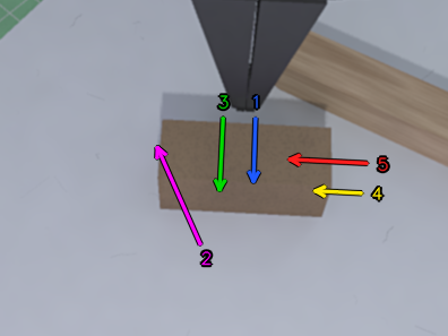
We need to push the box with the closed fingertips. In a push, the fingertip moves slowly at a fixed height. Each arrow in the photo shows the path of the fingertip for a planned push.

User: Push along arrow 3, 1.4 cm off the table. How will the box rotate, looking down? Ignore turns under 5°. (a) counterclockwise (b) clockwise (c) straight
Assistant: a
